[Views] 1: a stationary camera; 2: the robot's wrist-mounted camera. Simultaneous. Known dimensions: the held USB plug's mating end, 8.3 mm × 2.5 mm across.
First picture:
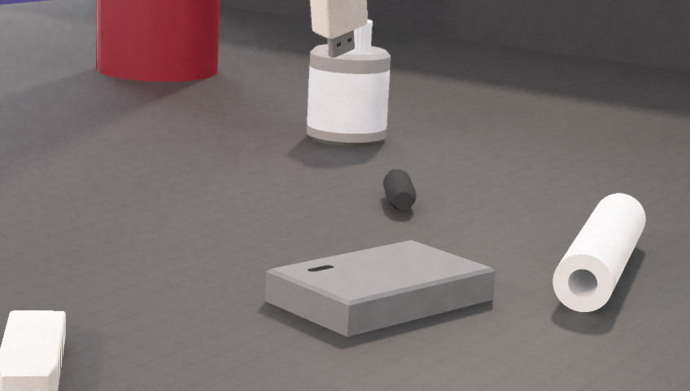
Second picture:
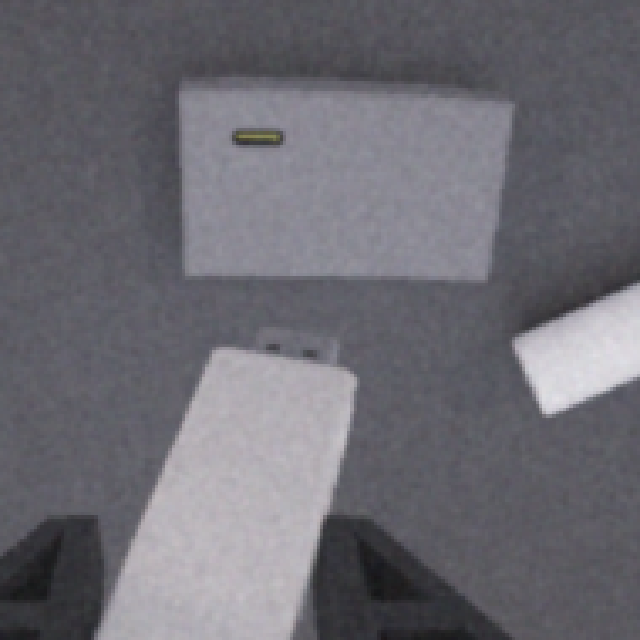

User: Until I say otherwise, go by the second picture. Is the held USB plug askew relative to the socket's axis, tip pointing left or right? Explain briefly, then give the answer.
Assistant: Tip at [298, 339]
30 mm back along its center line: [219, 579]
If it were straight, that would be at [332, 548]
The difference has a component of 118.9 px left
At about 13.1 px/mm, that's 118.9 / 13.1 = 9.1 mm
Its back end leans asin(9.1 / 30) = 18° that way, so its tip points right
Answer: Right

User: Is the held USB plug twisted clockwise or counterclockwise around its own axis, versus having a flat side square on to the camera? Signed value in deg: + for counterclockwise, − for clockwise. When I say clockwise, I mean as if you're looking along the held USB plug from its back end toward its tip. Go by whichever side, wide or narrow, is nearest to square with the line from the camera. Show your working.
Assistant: Across its tip, its midline runs from [259, 332] to [338, 346]
Square to the camera, that would run from [260, 327] to [336, 352]
So it's rolled about 11° counterclockwise
Answer: 11

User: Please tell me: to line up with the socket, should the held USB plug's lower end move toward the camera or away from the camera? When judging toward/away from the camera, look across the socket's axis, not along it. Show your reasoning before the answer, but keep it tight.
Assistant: The second picture: tip at [298, 339], socket at [258, 138]
The first picture: tip at [341, 52], socket at [320, 268]
Let g be the gap along the axis, d the offset away from the second picture's camera, and s the offset to the right in the second picture
s ≈ 0.5 mm
In the second picture it looks 20.7 mm out along the axis: 0.29 g + 0.96 d - 0.01 s = 20.7
In the first picture it looks 56.8 mm out along the axis: 0.96 g - 0.18 d + 0.23 s = 56.8
Solving: g = 59.7 mm, d = 3.5 mm
Answer: Toward

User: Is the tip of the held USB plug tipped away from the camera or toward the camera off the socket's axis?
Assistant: Toward
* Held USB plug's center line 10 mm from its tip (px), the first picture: [339, 17]
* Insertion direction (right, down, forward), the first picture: [-0.05, 0.97, 0.24]
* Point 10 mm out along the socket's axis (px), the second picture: [261, 156]
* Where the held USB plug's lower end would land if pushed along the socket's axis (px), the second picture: [264, 155]
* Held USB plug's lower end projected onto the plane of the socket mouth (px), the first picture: [331, 270]

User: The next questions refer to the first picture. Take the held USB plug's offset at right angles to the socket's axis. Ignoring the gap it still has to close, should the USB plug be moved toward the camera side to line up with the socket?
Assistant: No

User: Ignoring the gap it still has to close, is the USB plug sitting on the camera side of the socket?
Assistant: Yes
